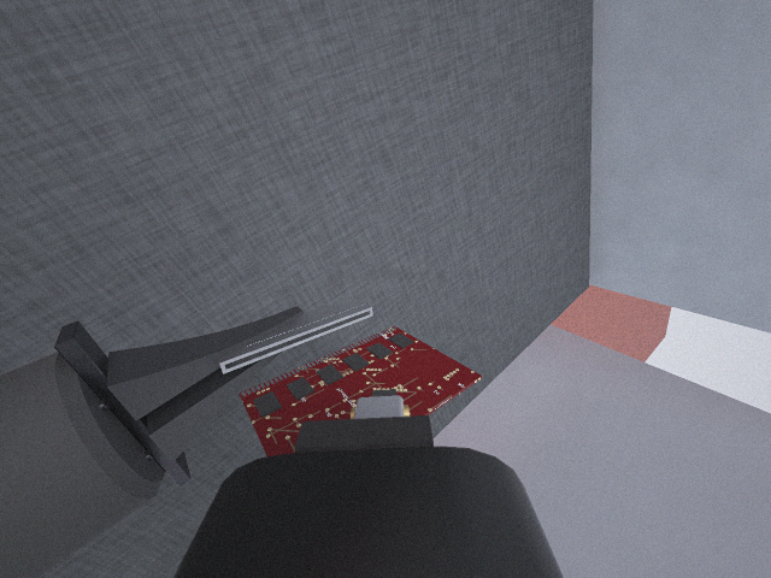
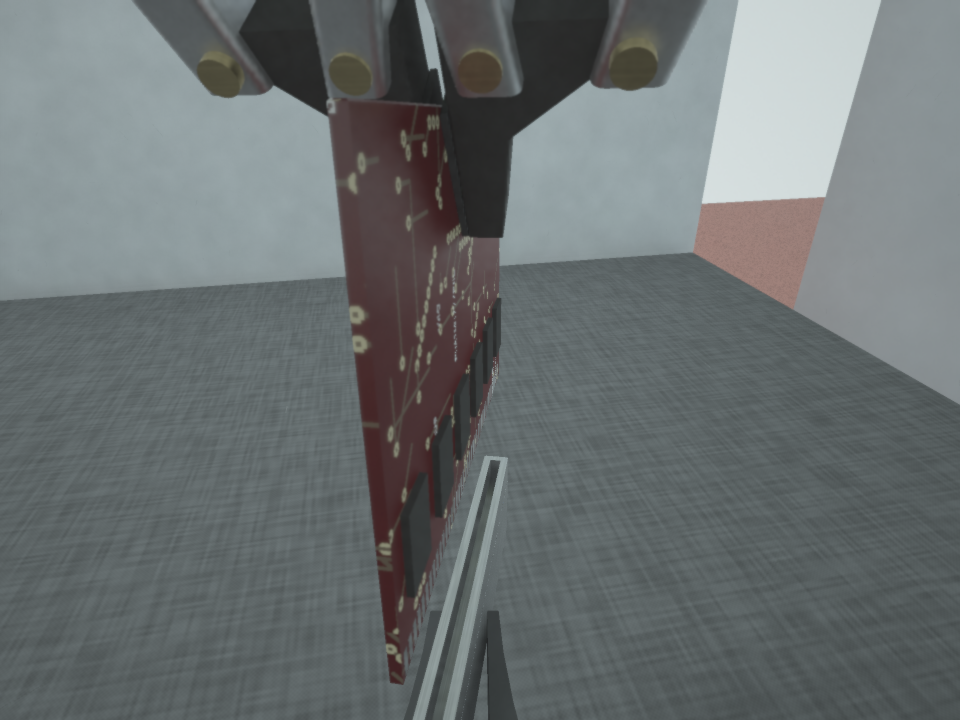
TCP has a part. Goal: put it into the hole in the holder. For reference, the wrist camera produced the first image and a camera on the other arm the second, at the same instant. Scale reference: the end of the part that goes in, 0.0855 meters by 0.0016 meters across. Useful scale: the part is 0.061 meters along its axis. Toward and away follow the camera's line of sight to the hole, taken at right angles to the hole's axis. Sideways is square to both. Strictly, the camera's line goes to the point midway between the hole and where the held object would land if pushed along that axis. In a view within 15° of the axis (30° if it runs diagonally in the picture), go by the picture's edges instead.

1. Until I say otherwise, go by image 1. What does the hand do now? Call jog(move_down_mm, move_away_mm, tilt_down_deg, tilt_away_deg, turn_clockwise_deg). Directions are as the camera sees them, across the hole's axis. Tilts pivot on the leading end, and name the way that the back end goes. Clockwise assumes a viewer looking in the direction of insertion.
jog(0.1, 0.0, 0, 0, 0)
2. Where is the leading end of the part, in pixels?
(328, 355)
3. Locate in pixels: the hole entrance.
(307, 336)
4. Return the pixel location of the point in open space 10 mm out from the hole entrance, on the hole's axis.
(314, 343)
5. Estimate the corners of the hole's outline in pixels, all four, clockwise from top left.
(226, 364), (368, 310), (369, 314), (228, 368)
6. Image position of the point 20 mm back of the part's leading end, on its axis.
(348, 374)
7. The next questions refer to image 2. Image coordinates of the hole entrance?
(467, 579)
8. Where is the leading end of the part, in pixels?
(464, 471)
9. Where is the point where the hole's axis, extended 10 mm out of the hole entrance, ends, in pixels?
(466, 540)
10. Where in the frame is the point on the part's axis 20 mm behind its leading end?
(462, 372)
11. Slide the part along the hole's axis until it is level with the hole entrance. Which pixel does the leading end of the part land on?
(467, 579)
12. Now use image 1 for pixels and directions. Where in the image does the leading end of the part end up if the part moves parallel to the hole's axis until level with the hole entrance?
(307, 336)
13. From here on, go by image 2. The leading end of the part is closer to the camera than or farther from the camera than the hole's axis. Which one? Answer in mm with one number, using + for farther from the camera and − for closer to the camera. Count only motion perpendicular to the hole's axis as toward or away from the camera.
0
